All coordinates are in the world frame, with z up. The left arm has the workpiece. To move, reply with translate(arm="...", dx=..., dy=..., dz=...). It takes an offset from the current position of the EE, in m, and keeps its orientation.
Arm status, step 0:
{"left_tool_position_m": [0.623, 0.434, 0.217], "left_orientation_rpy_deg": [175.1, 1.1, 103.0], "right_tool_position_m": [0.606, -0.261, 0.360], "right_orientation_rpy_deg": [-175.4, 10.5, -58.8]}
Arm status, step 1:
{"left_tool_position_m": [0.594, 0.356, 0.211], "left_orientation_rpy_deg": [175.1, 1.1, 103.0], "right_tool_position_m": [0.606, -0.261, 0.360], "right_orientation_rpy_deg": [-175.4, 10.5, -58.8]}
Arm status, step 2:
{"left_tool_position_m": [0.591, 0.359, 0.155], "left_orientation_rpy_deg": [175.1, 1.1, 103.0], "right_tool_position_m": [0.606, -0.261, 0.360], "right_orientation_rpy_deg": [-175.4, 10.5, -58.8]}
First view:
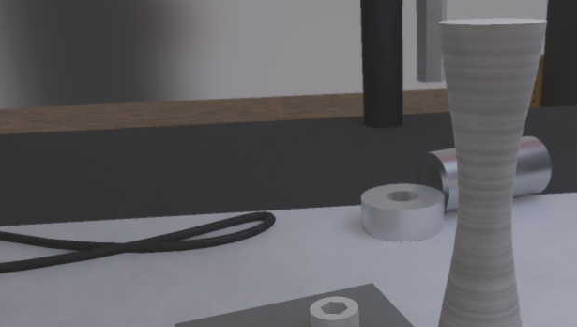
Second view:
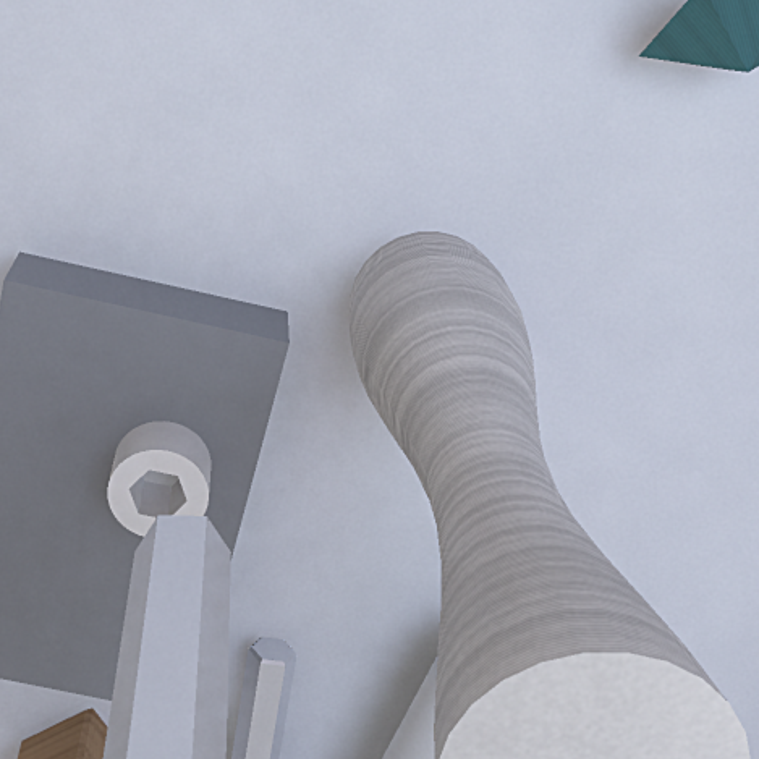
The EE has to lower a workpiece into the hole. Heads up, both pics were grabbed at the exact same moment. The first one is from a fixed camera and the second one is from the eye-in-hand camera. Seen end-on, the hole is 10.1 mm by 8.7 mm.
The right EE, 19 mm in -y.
translate(arm="right", dx=0.000, dy=-0.019, dz=0.000)

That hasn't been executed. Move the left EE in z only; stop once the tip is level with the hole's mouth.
translate(arm="left", dx=0.000, dy=0.000, dz=-0.076)
